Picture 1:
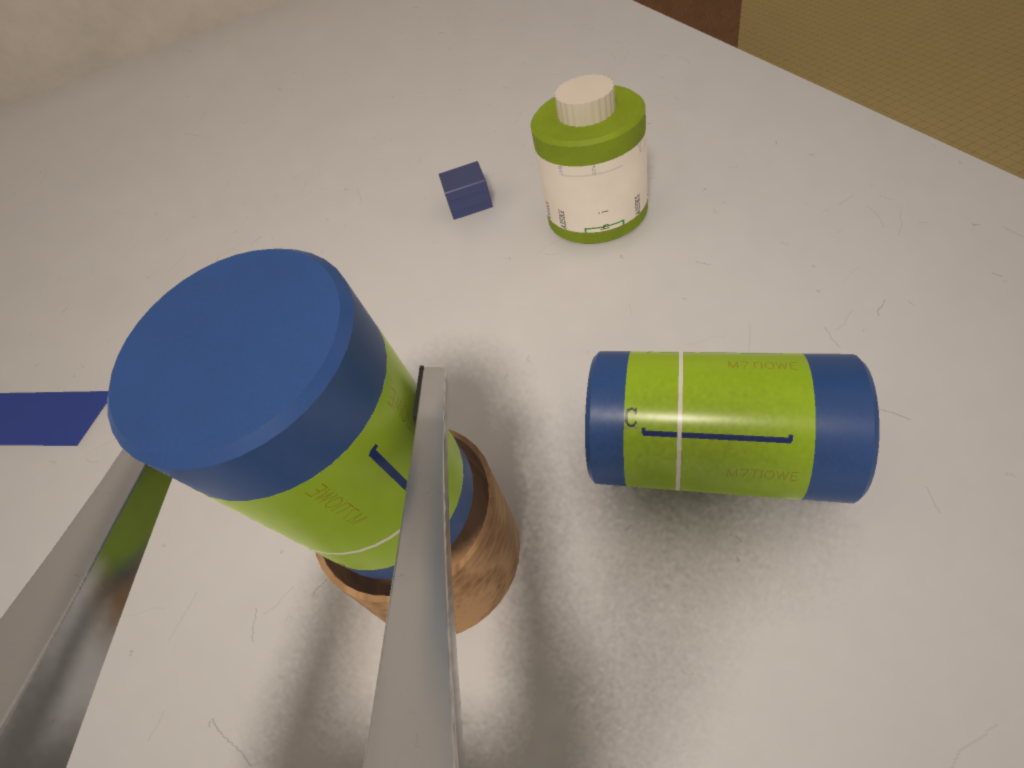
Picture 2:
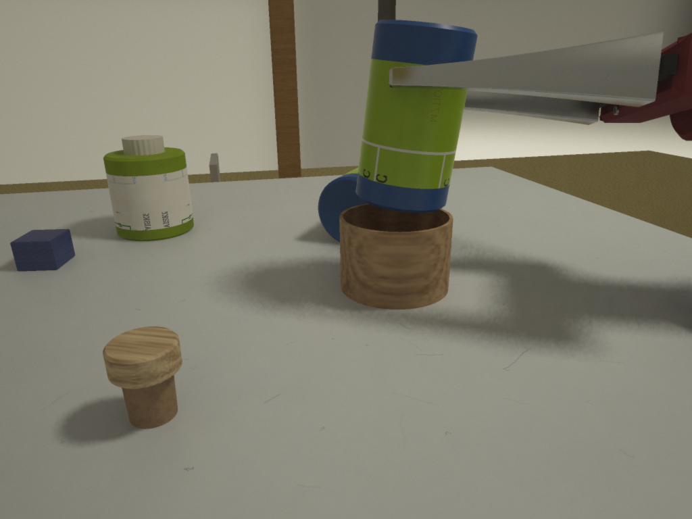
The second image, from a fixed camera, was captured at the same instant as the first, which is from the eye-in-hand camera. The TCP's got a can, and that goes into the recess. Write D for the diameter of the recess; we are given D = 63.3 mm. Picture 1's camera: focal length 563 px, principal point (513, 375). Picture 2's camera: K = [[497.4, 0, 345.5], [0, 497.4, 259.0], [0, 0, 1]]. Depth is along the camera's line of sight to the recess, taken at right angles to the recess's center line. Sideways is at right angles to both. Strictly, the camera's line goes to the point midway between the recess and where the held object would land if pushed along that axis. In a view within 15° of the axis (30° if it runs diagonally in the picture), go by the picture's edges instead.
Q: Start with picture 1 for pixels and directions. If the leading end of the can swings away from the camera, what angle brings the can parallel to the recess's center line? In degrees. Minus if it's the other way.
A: -5

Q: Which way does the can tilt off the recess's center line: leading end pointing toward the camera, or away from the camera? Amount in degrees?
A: away, 5°

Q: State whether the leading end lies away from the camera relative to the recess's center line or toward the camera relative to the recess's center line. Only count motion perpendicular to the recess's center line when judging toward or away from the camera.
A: toward

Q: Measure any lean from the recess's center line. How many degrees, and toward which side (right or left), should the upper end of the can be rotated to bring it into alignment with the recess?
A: 4° to the right

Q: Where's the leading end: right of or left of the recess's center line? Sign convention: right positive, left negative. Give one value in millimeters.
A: 0.3
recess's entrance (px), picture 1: (402, 504)
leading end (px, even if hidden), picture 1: (398, 498)
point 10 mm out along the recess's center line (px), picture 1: (392, 491)
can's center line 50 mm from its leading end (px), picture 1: (328, 435)
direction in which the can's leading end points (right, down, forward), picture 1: [0.20, 0.52, 0.83]
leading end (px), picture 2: (400, 199)
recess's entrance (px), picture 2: (395, 215)
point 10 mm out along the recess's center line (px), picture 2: (396, 199)
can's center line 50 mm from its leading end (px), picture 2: (413, 113)
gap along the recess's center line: 9.2 mm
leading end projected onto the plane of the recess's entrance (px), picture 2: (399, 214)
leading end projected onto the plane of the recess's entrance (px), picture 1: (408, 510)

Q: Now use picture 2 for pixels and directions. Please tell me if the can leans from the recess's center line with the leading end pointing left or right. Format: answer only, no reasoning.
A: left
